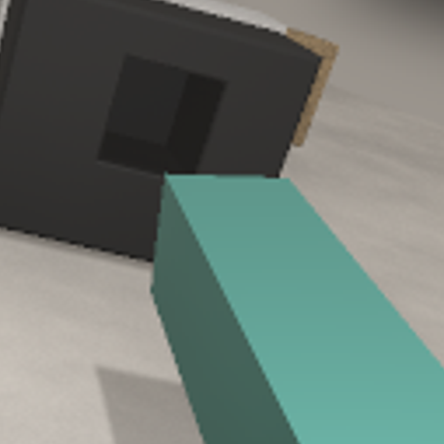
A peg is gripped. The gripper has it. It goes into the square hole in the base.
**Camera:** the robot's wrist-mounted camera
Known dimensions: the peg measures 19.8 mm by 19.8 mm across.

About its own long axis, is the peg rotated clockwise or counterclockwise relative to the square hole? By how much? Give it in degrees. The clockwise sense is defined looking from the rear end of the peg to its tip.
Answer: Counterclockwise, 11°

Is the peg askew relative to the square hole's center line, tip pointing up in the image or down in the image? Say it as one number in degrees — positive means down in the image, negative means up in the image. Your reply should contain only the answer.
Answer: -2

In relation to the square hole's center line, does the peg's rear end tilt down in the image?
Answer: Yes

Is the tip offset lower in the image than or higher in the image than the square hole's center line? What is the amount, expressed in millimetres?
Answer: Lower, 4 mm

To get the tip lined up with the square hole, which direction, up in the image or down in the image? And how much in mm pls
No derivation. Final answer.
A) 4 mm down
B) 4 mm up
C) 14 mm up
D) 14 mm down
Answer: B

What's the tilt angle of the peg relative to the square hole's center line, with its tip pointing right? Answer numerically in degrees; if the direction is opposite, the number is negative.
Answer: +1
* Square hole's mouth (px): (160, 122)
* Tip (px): (217, 236)
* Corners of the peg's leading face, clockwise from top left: (164, 173), (288, 178), (267, 295), (150, 291)
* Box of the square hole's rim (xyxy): [97, 57, 226, 184]
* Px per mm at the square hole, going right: 4.7

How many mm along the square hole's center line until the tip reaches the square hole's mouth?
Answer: Hard to tell at this size: probably 48 to 73 mm. A closer look would help.
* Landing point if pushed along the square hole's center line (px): (156, 144)
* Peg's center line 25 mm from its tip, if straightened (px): (254, 291)
